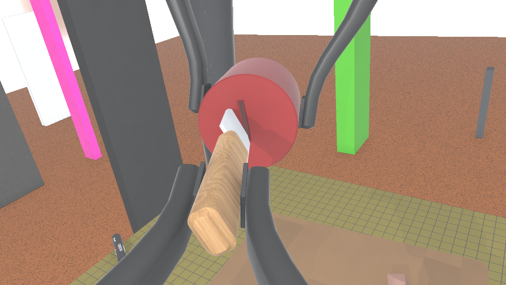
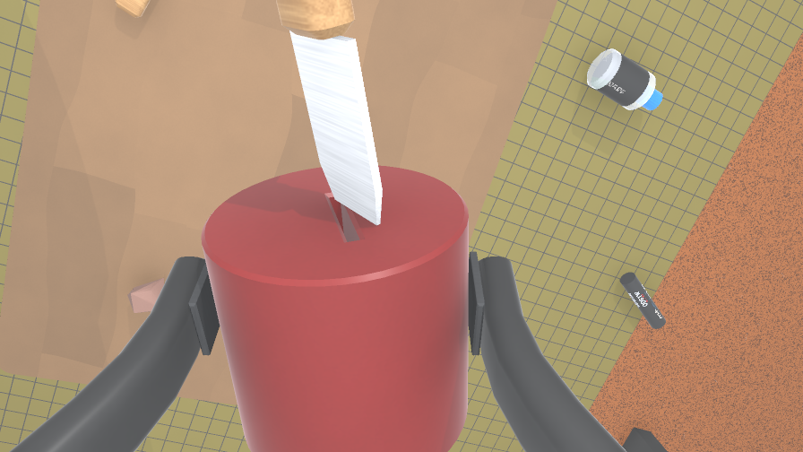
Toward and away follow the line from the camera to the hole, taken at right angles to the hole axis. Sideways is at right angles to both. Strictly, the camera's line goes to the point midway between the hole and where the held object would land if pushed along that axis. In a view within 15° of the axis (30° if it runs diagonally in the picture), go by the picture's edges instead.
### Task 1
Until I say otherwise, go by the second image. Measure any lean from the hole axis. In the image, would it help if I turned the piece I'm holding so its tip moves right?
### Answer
No
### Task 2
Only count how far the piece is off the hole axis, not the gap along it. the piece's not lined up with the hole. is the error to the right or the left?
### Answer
to the right
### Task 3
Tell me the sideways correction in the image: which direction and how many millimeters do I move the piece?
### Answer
Left, 3 mm
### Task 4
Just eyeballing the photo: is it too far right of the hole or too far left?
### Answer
It's too far right.
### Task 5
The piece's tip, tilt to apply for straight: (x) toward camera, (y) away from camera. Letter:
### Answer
x
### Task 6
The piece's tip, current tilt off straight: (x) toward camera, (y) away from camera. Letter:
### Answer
y
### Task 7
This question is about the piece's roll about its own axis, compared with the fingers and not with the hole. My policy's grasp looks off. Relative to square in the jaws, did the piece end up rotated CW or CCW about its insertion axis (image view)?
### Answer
CCW
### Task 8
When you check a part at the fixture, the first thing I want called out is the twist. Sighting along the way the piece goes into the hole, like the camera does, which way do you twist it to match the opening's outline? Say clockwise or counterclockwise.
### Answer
clockwise
